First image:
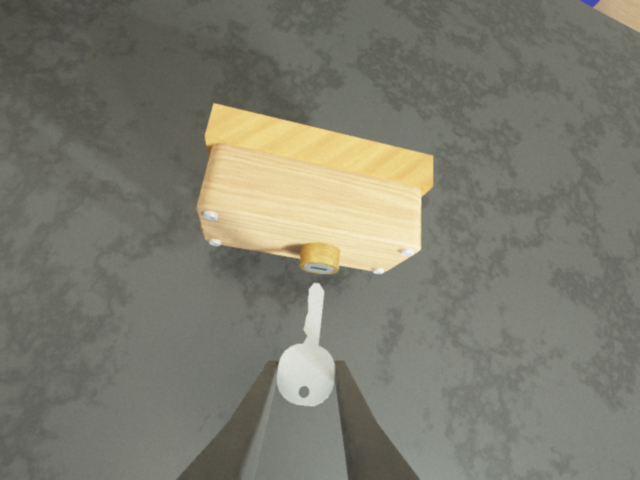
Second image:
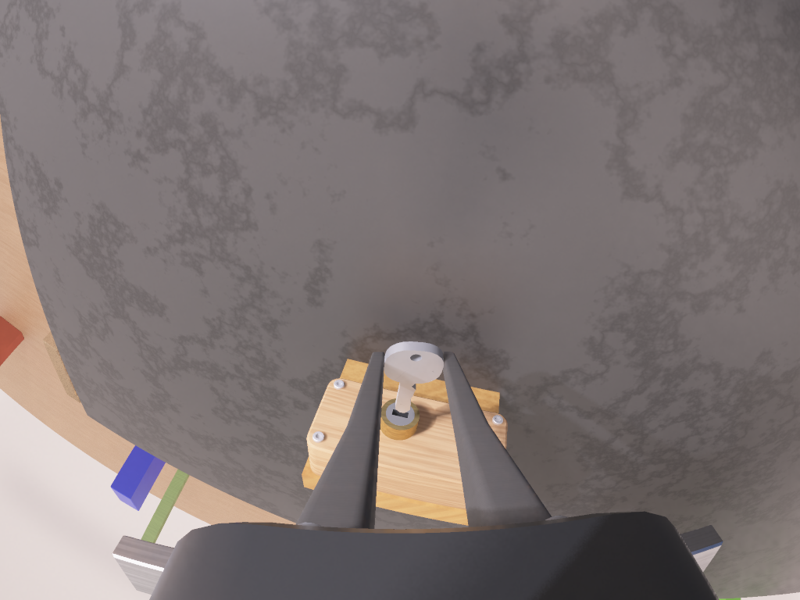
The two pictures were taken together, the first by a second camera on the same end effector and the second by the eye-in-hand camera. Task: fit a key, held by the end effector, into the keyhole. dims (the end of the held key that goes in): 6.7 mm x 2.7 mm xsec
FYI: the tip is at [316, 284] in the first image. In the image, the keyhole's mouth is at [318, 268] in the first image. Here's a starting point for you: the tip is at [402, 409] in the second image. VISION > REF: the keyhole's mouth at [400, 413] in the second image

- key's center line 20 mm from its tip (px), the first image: [310, 333]
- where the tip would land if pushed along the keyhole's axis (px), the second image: [400, 420]
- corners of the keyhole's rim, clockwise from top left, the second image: [393, 409], [408, 412], [407, 418], [391, 414]
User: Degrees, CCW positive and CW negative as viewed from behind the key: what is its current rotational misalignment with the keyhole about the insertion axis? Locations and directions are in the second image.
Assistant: 12°
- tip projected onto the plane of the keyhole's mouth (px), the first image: [318, 266]
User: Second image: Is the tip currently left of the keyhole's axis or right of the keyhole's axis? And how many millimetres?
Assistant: 1 mm right
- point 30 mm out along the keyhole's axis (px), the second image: [408, 370]
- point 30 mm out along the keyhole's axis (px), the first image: [310, 340]
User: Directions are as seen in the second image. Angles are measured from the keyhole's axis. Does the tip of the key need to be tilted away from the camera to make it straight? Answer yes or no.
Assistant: no
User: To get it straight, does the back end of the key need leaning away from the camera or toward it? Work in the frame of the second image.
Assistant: Away from the camera
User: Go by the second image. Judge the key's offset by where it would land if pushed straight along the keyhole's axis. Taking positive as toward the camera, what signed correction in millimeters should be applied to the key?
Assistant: -3 mm
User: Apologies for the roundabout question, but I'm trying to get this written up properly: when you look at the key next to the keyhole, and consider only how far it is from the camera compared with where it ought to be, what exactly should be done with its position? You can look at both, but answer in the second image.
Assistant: Move it farther from the camera
